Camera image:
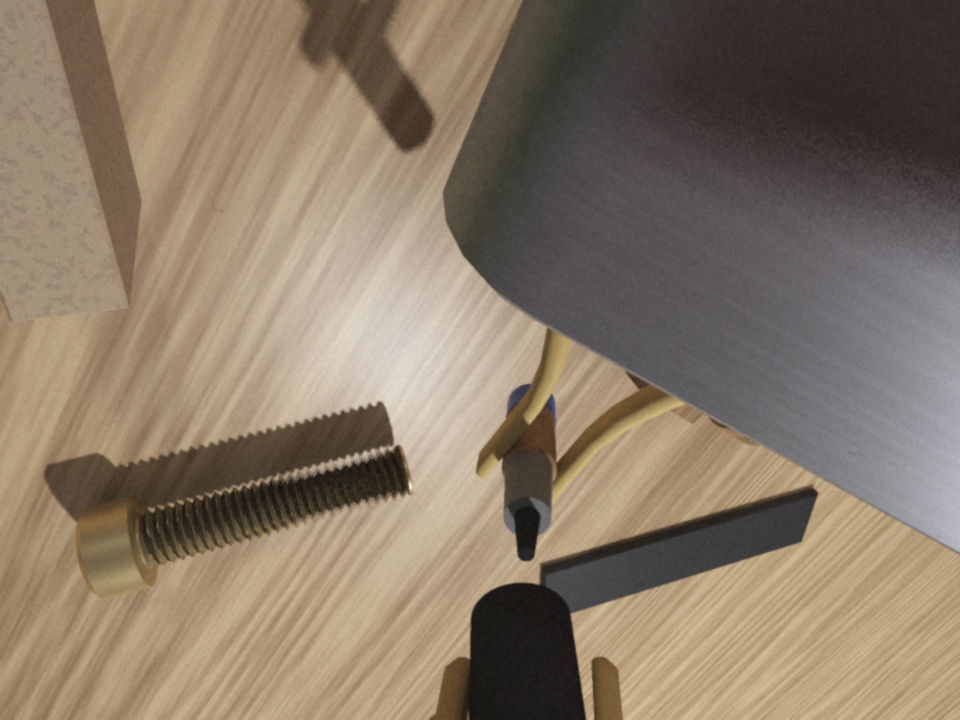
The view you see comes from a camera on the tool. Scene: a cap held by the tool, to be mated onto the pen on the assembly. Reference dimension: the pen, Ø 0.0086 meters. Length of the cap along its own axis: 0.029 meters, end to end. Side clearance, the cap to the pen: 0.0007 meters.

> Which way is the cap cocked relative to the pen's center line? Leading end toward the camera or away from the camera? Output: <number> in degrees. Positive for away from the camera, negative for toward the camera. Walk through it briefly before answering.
If it were straight, the cap would be seen about 42° from end-on
It's seen about 46° from end-on
Its back end leans 46 - 42 = 4° away from the camera, so its leading end points toward the camera
So: -4
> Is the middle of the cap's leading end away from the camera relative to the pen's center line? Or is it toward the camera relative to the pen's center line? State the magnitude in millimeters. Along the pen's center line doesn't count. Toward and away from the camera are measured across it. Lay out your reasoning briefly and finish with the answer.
Leading end at (520, 618), pen at (526, 554)
Gap along the axis ≈ 15.4 mm
Pushed straight on, it lands at (523, 545)
Its miss has a component of 8.9 px toward the camera
Scale that way ≈ 5.52 px/mm
Offset = 8.9 / 5.52 = 1.6 mm
So: toward, 1.6 mm
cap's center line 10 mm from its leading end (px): (524, 683)
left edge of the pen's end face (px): (517, 554)
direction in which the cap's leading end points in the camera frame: [0.00, -0.44, 0.90]
